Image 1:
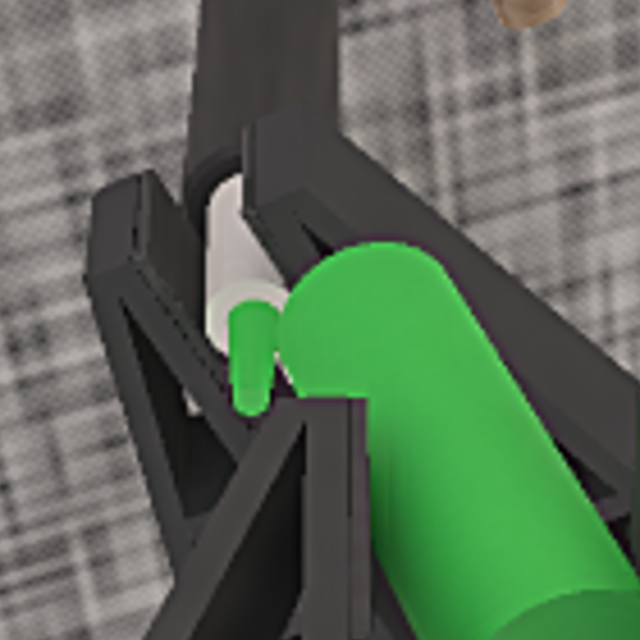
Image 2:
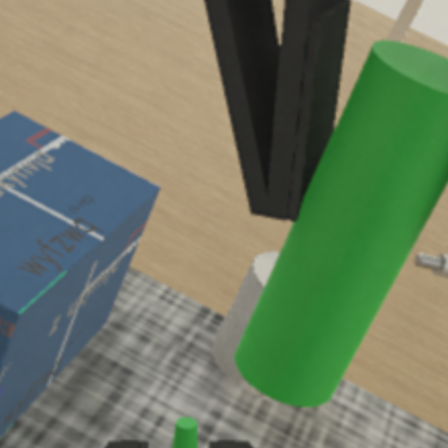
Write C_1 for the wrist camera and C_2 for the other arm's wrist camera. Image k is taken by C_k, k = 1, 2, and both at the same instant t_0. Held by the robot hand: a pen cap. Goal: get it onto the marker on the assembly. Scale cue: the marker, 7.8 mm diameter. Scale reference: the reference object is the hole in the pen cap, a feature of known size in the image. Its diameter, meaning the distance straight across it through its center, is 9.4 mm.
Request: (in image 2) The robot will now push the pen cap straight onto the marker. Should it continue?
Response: No. Swing the pen cap's back end 16° to the left and 3° away from the viewer, pivoting on its leading end. Move the pen cap 10.1 mm to the left and 6.1 mm toward the viewer. Then push it straight on.
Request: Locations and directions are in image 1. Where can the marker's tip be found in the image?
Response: [250, 401]
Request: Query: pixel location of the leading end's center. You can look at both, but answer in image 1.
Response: [365, 321]
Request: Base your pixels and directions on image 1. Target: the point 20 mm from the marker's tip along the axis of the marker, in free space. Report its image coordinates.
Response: [240, 604]
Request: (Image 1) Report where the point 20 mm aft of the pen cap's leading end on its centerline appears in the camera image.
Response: [470, 508]
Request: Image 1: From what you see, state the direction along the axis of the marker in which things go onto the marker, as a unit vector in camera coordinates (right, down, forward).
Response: [-0.03, -0.62, 0.79]
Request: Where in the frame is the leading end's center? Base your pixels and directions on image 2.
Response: [283, 374]
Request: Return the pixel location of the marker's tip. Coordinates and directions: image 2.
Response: [186, 422]
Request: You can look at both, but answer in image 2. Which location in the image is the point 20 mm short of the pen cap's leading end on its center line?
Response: [360, 216]
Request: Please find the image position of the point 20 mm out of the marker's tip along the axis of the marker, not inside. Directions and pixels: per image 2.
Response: [196, 251]
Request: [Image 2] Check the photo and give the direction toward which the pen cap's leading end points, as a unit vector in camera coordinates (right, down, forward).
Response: [-0.28, 0.72, 0.63]
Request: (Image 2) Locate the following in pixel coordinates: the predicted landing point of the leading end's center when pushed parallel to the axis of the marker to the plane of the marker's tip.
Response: [279, 401]
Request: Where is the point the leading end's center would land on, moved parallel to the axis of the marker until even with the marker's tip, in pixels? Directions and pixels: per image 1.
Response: [365, 289]
